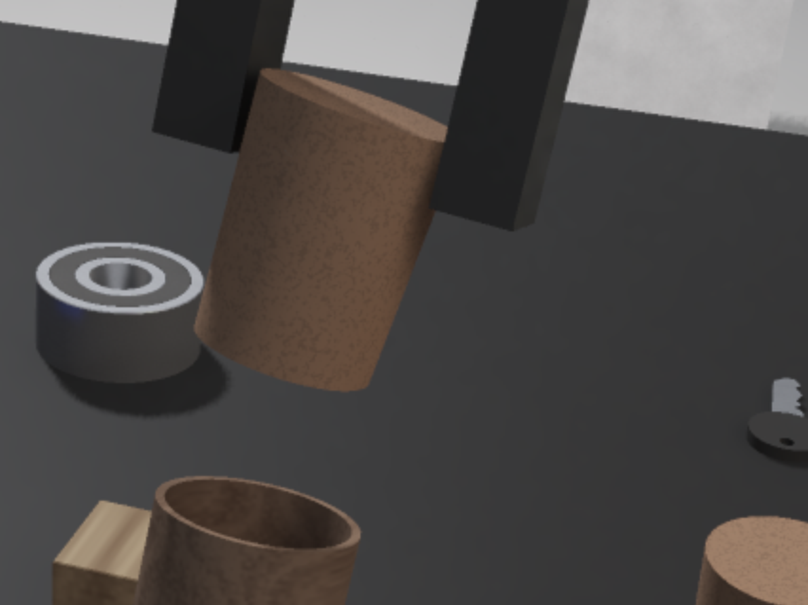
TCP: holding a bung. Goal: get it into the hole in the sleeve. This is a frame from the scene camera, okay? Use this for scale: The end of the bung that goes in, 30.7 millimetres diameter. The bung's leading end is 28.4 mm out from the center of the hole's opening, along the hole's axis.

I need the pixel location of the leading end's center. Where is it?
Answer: (282, 354)
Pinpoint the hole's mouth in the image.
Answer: (259, 512)
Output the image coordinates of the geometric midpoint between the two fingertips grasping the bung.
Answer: (343, 177)
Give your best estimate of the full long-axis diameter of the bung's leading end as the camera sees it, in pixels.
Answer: 183 px
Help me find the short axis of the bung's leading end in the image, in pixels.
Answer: 47 px
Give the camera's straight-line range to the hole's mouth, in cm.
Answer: 32.0 cm
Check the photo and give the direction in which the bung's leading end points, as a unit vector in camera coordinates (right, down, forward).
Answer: [-0.32, 0.90, 0.29]
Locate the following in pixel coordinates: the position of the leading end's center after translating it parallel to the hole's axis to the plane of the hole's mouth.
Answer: (246, 520)
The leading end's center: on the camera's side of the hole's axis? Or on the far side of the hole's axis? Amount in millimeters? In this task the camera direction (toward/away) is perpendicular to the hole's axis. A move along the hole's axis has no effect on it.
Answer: Camera's side, 5.2 mm
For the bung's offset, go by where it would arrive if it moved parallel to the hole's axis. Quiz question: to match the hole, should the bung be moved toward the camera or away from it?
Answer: Away from it
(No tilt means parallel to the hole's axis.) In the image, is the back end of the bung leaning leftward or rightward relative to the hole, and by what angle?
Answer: Rightward, 5.6°
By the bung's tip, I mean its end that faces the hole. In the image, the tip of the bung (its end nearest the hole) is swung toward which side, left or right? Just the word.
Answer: left
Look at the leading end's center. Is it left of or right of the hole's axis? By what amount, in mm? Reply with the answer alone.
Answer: Left, 1.7 mm
